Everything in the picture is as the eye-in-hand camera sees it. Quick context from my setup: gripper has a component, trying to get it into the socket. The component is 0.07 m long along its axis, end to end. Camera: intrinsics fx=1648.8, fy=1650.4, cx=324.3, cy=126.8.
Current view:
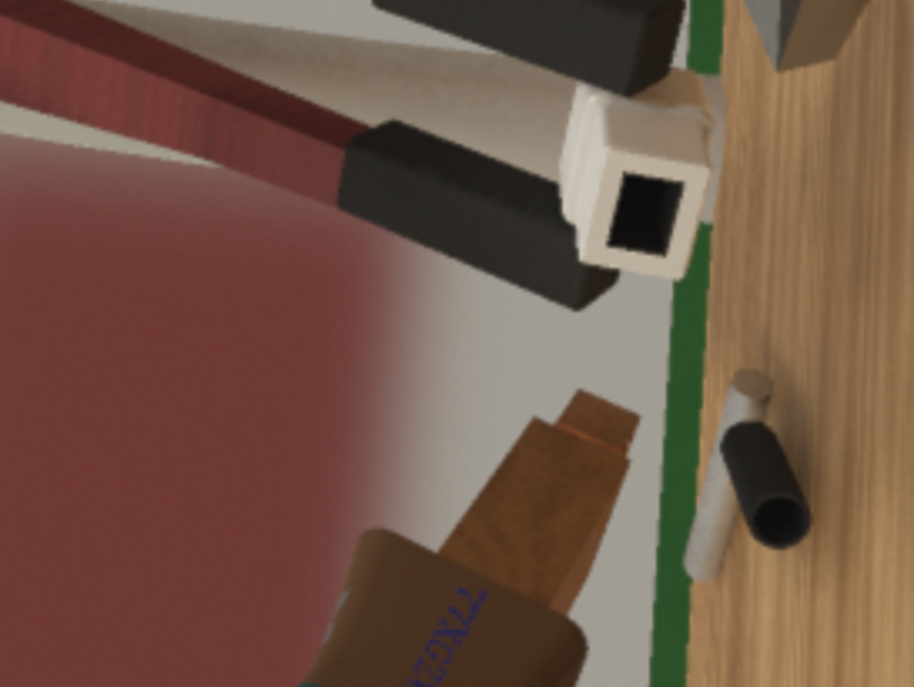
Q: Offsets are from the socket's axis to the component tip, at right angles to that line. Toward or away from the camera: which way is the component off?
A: Away from the camera

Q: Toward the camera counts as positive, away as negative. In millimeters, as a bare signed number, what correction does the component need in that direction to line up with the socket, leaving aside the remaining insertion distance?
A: 8.0
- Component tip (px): (597, 438)

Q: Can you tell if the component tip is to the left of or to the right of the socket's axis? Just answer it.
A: Left

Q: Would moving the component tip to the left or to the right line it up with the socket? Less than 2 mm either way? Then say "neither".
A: Right
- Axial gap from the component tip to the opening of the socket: 3.11 cm

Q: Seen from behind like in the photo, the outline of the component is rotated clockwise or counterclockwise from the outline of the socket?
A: clockwise

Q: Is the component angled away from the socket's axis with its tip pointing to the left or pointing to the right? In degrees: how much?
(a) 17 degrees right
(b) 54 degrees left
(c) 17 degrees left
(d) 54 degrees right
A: a

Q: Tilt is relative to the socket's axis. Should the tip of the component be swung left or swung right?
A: It should be swung left.

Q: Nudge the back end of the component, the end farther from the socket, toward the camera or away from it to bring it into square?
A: Away from it

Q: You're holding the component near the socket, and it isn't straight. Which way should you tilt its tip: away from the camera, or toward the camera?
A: toward
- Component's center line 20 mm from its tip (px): (533, 542)
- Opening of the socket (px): (645, 214)
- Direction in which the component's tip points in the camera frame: [0.42, -0.28, 0.87]
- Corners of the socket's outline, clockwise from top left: (623, 171), (685, 182), (666, 257), (605, 246)

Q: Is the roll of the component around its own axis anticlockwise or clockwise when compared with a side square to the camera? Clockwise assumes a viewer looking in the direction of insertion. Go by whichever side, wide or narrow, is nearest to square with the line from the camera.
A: Anticlockwise
